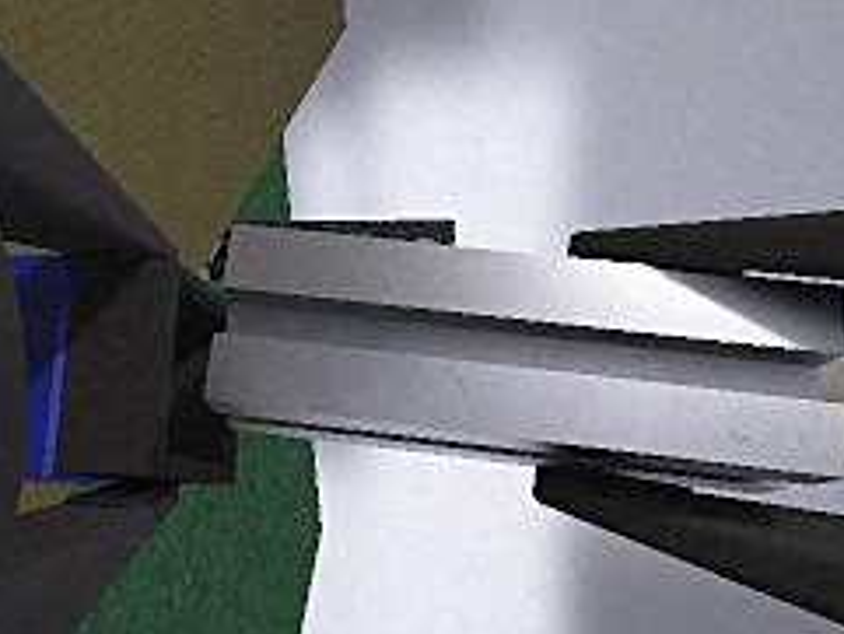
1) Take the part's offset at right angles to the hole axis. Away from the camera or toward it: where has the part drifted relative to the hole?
Toward it

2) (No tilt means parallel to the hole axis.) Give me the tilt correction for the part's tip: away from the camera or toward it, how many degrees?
Away from the camera, 9°

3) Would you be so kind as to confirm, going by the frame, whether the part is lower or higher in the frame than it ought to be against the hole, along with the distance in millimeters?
Higher, 9.2 mm

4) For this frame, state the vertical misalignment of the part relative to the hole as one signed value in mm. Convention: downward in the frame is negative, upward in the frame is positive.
+9.2 mm

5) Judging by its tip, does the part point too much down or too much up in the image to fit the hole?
up
